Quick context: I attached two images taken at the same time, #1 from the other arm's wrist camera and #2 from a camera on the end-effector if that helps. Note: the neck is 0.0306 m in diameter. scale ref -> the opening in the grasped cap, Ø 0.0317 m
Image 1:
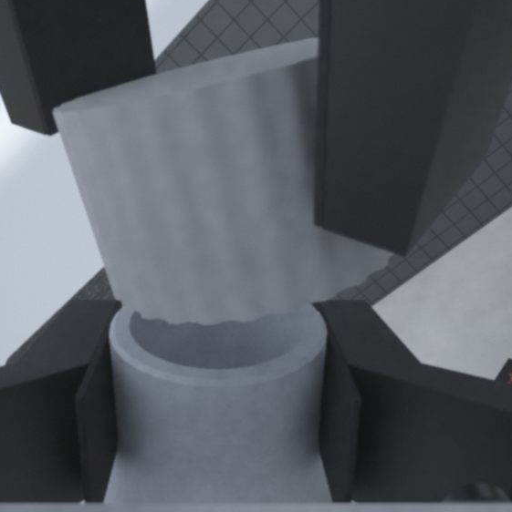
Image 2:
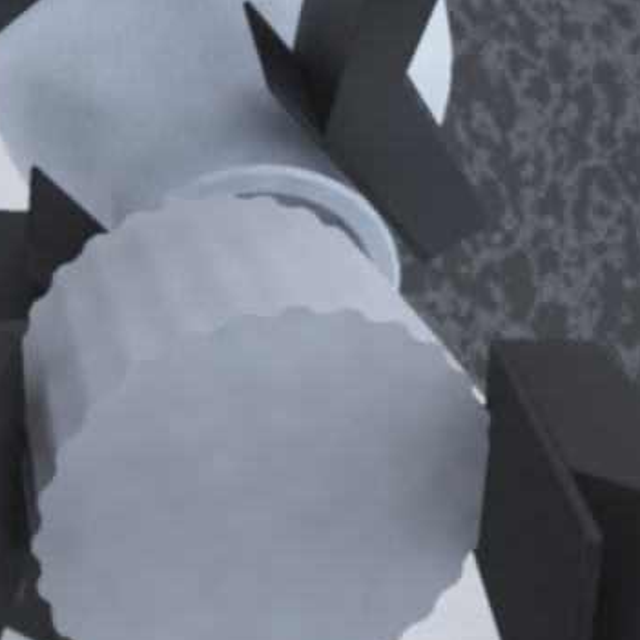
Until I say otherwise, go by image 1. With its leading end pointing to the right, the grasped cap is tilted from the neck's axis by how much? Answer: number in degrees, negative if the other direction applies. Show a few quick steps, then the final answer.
Leading end at [253, 247]
20 mm back along its center line: [219, 92]
If it were straight, that would be at [257, 87]
The difference has a component of 38.6 px to the left
At about 8.61 px/mm, that's 38.6 / 8.61 = 4.5 mm
Its rear end leans asin(4.5 / 20) = 13° that way, so its leading end points to the right
Answer: 13
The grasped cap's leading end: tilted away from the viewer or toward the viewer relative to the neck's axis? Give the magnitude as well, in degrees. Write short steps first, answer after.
If it were straight, the grasped cap would be seen about 69° from end-on
It's seen about 68° from end-on
Its rear end leans 69 - 68 = 1° toward the viewer, so its leading end points away from the viewer
Answer: 1° away
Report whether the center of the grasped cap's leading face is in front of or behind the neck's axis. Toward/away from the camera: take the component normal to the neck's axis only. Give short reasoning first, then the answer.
Image 1: leading end at [253, 247], neck at [218, 319]
Image 2: leading end at [210, 374], neck at [256, 295]
Let g be the gap along the axis, d the offset away from image 1's camera, and s the offset to the right in image 1
s ≈ 4.7 mm
In image 1 it looks 9.2 mm out along the axis: 0.88 g + 0.48 d - 0.02 s = 9.2
In image 2 it looks -5.6 mm across the axis (right is positive): 0.47 d - 0.88 s = -5.6
Solving: g = 12.3 mm, d = -3.1 mm
Answer: in front
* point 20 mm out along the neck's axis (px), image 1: [218, 183]
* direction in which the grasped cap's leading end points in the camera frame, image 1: [0.22, 0.90, 0.36]
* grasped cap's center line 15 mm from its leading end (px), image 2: [250, 463]
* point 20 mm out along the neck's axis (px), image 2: [276, 423]
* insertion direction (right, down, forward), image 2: [-0.08, -0.53, 0.84]
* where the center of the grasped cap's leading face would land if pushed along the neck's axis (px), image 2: [203, 299]
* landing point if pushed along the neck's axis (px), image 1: [251, 330]
